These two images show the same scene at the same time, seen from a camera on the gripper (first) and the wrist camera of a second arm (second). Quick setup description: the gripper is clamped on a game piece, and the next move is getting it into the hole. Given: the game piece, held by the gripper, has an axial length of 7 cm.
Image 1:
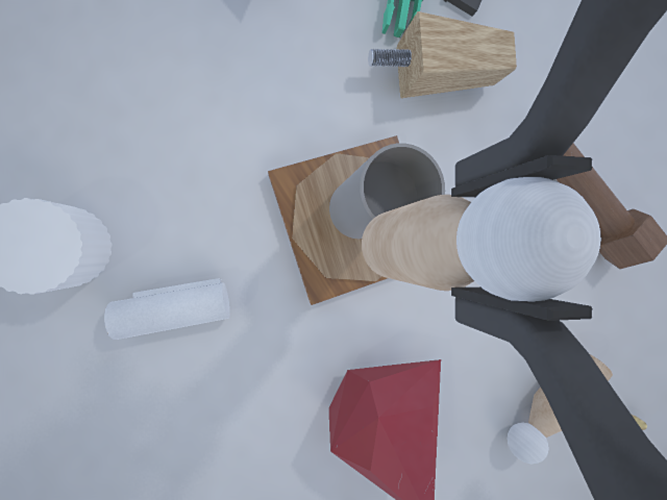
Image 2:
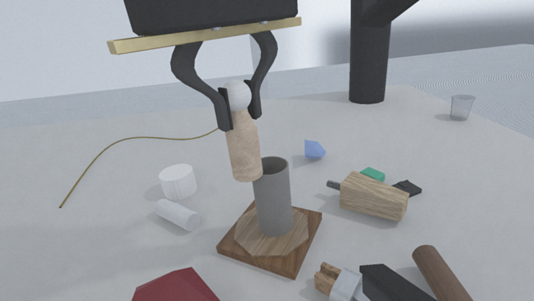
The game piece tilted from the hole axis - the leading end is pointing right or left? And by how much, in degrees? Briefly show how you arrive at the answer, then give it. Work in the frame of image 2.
Leading end at (248, 174)
50 mm back along its center line: (238, 110)
If it were straight, that would be at (238, 110)
The difference has a component of 0.0 px right
At about 1.51 px/mm, that's 0.0 / 1.51 = 0.0 mm
Its tail end leans asin(0.0 / 50) = 0° that way
So: 0°
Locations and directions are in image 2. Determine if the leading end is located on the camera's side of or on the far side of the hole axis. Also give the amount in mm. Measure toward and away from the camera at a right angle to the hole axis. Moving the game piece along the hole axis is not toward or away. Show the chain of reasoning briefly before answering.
Image 2: leading end at (248, 174), hole at (269, 165)
Image 1: leading end at (393, 244), hole at (403, 188)
Let g be the gap along the axis, d the offset away from image 2's camera, and s the offset to the right in image 2
s ≈ -17.0 mm
In image 2 it looks -5.0 mm out along the axis: 0.87 g + 0.49 d + 0.02 s = -5.0
In image 1 it looks 15.7 mm across the axis (down is positive): -0.91 d - 0.41 s = 15.7
Solving: g = 0.0 mm, d = -9.6 mm
So: Camera's side, 9.6 mm
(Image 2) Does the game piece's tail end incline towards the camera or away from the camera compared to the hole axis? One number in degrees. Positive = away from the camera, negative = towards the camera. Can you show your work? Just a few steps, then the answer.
If it were straight, the game piece would be seen about 59° from end-on
It's seen about 59° from end-on
Its tail end leans 59 - 59 = 0°
So: 0
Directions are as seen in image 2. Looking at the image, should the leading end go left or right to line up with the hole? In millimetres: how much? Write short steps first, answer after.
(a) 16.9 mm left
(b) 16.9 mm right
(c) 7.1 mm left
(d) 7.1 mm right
Leading end at (248, 174), hole at (269, 165)
Gap along the axis ≈ 0.2 mm
Pushed straight in, it lands at (248, 174)
Its miss has a component of 22.1 px left
Scale that way ≈ 1.31 px/mm
Offset = 22.1 / 1.31 = 16.9 mm
So: b
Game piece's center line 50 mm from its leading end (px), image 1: (485, 241)
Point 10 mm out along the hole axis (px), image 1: (415, 182)
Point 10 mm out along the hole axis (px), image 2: (267, 154)
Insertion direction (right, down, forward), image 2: [0.10, 0.89, 0.45]
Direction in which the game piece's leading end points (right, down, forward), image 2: [0.10, 0.89, 0.45]
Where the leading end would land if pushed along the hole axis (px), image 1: (393, 244)
